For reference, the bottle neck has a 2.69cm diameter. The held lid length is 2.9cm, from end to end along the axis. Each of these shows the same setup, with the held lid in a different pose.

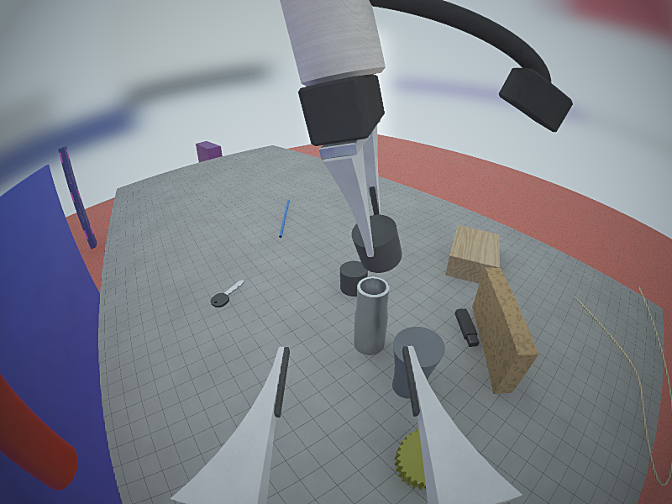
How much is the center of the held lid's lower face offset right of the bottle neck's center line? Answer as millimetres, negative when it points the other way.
5
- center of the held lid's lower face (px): (381, 256)
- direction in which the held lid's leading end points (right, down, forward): [0.30, 0.65, 0.70]
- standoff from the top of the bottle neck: 29 mm

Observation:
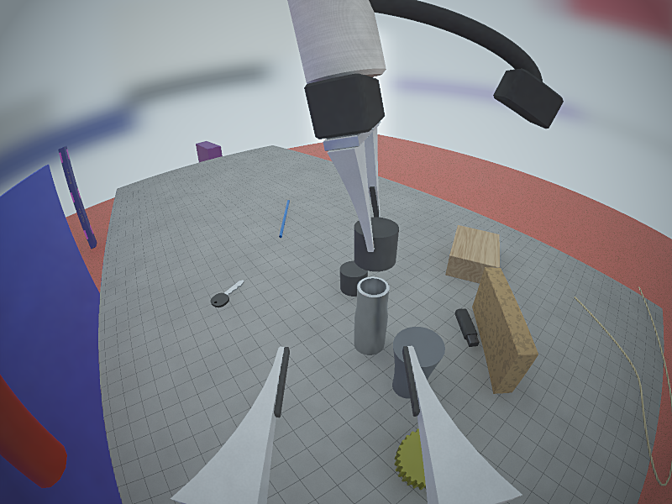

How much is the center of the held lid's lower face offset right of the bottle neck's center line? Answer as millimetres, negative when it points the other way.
0
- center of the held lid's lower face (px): (374, 259)
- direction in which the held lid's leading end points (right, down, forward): [0.03, 0.85, 0.53]
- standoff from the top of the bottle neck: 27 mm

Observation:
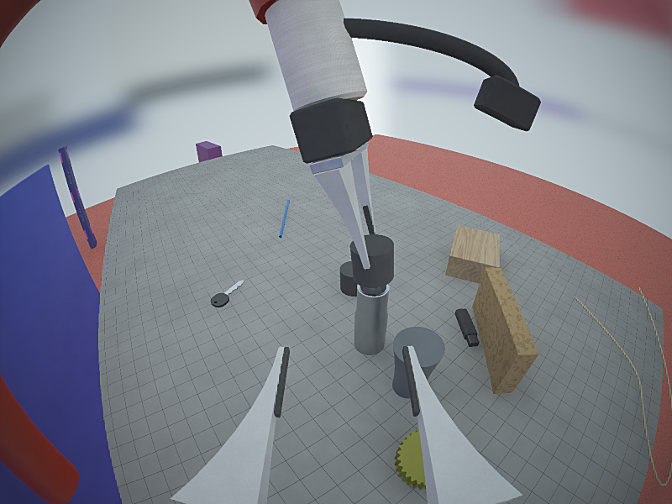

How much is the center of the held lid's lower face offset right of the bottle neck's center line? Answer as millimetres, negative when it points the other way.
0
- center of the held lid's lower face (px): (373, 275)
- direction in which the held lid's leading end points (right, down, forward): [0.11, 0.86, 0.50]
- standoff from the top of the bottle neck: 12 mm

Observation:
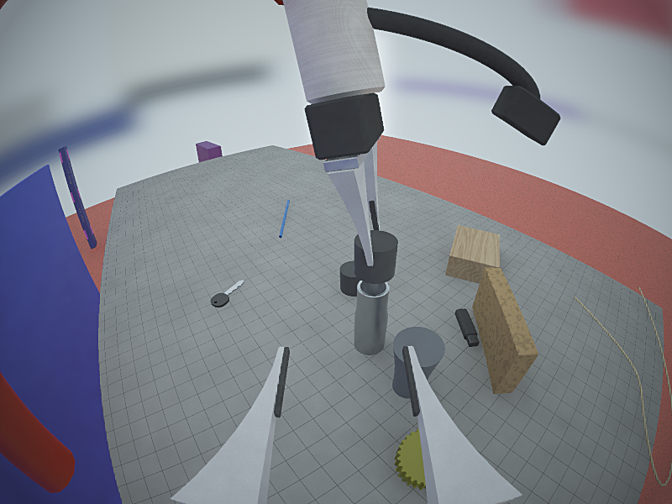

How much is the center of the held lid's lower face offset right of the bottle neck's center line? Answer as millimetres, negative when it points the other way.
0
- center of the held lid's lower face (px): (374, 271)
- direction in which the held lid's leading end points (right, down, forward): [0.02, 0.85, 0.53]
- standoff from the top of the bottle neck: 15 mm

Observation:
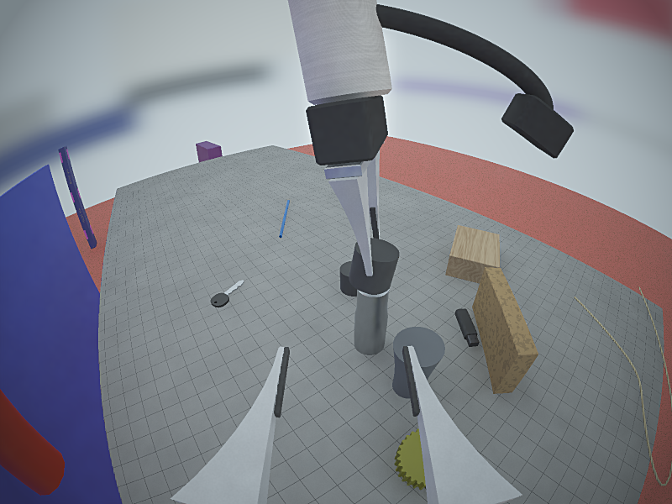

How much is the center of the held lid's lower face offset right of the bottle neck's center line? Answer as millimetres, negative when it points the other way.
-3
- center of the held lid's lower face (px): (369, 280)
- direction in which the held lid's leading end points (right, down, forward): [-0.13, 0.84, 0.52]
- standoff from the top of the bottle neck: 14 mm

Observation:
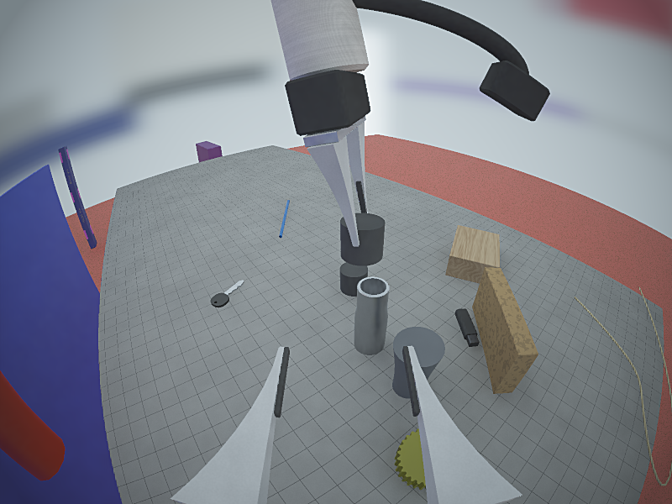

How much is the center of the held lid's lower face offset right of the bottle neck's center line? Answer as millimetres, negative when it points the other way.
-10
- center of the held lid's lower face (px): (361, 255)
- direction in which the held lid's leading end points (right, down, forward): [0.01, 0.88, 0.48]
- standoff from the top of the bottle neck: 29 mm
